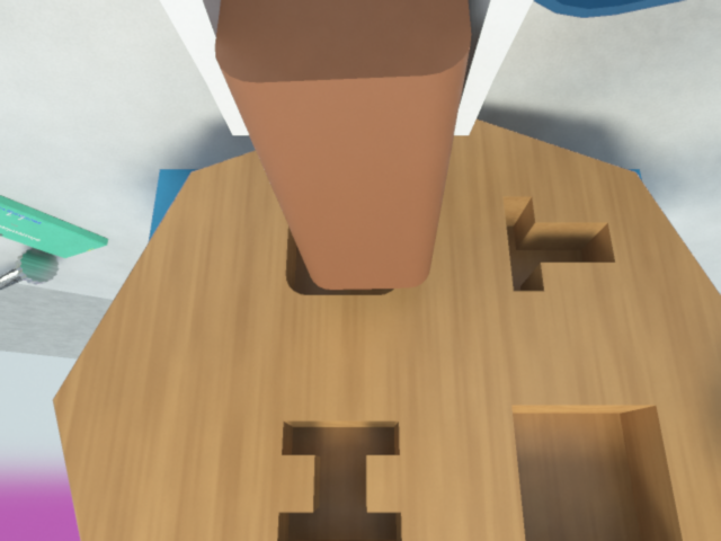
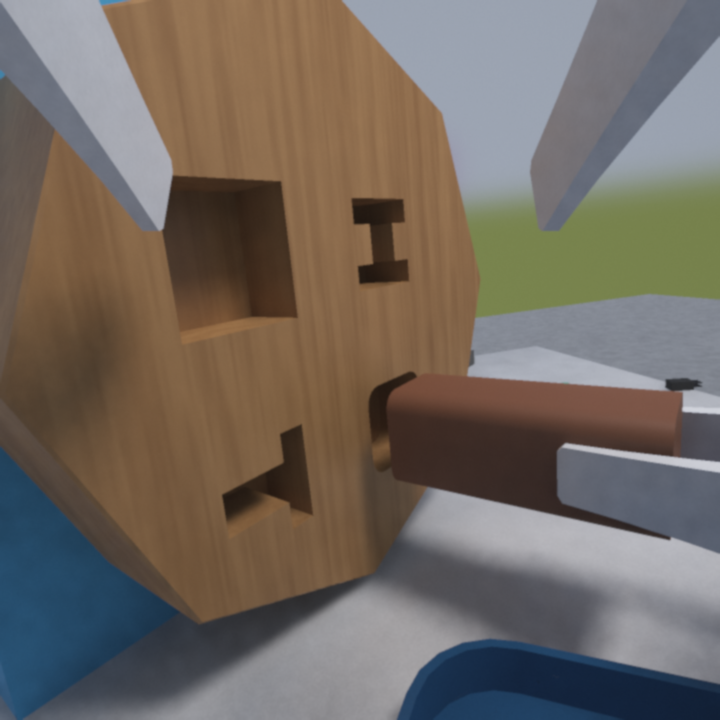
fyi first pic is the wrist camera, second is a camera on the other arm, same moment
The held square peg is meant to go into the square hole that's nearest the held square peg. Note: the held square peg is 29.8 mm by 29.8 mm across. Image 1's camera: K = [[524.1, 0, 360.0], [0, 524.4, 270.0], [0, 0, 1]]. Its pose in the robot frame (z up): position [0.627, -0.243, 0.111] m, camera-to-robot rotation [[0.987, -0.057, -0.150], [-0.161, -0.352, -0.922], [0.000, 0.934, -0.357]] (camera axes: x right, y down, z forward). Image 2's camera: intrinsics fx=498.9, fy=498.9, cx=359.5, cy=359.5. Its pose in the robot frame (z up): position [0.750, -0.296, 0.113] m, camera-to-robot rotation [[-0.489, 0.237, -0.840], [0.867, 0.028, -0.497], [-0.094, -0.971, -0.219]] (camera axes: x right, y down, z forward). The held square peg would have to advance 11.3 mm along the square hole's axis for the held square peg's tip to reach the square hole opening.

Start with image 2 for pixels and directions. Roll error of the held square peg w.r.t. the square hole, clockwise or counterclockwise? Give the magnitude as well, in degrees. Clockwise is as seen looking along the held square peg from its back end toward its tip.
0°
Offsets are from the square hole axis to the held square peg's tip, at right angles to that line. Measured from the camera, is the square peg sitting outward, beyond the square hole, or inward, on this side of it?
Inward
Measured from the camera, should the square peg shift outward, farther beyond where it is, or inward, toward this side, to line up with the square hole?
Outward
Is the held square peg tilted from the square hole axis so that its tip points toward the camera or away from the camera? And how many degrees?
toward, 3°
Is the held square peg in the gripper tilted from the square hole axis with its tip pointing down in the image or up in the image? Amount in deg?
down, 2°
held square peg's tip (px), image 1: (369, 232)
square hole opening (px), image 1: (343, 242)
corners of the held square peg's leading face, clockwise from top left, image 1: (312, 182), (426, 179), (431, 287), (308, 290)
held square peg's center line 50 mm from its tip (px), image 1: (355, 103)
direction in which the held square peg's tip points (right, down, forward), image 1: [0.06, 0.35, 0.93]
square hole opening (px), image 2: (397, 420)
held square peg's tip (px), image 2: (413, 424)
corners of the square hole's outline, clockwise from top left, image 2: (366, 390), (417, 367), (423, 445), (374, 477)
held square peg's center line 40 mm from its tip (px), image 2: (538, 442)
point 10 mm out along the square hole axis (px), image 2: (421, 424)
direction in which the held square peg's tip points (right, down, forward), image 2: [-0.81, -0.05, 0.58]
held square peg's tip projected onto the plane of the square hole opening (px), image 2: (385, 420)
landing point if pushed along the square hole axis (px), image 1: (368, 250)
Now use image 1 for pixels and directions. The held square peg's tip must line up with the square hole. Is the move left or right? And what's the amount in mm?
left, 6.8 mm
